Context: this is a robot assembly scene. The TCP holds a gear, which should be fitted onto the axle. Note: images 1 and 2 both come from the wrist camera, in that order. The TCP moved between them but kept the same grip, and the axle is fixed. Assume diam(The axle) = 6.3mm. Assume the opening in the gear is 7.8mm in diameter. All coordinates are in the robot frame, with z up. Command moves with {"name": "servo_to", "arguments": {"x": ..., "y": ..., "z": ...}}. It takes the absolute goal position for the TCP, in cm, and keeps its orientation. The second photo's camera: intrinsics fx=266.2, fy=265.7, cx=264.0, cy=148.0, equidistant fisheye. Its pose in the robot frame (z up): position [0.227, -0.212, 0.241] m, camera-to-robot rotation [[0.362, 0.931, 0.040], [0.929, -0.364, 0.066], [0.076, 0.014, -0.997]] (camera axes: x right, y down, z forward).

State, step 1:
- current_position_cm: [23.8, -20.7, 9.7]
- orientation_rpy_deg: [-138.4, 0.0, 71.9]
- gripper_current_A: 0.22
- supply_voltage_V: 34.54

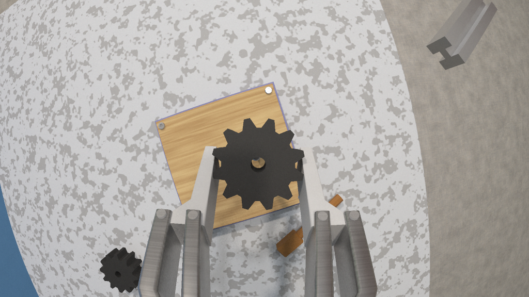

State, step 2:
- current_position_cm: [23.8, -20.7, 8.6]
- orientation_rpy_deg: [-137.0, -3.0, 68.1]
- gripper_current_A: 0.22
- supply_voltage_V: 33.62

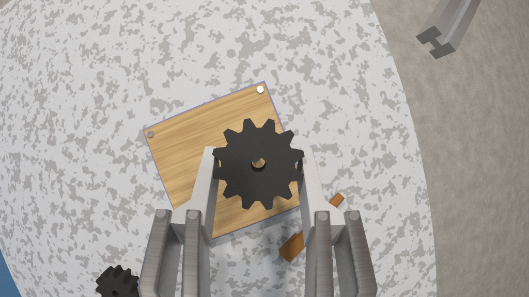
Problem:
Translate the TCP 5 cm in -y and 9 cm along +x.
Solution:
{"name": "servo_to", "arguments": {"x": 32.8, "y": -25.7, "z": 8.6}}
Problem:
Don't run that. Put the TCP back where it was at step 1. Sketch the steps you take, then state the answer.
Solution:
Now at [23.8, -20.7, 8.6]
Move by [0.0, 0.0, 1.1]
x: 23.8 + 0.0 = 23.8
y: -20.7 + 0.0 = -20.7
z: 8.6 + 1.1 = 9.7
Answer: {"name": "servo_to", "arguments": {"x": 23.8, "y": -20.7, "z": 9.7}}
